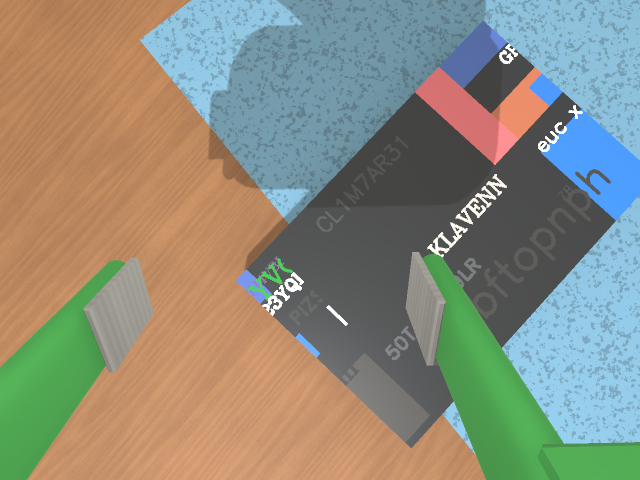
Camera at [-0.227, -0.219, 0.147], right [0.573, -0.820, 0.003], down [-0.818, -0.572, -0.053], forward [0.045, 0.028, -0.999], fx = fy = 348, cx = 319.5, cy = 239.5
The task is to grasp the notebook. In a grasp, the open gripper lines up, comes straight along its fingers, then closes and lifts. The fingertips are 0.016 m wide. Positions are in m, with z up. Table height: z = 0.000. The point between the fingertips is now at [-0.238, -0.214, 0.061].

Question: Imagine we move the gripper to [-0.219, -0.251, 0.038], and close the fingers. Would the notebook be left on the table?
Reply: Yes
